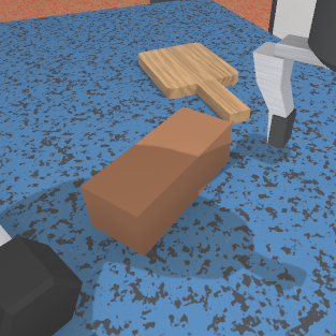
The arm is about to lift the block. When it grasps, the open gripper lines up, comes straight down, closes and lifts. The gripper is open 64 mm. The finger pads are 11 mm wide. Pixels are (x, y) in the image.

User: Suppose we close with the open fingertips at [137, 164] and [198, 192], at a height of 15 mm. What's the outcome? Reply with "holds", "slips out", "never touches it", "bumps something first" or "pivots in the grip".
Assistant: holds
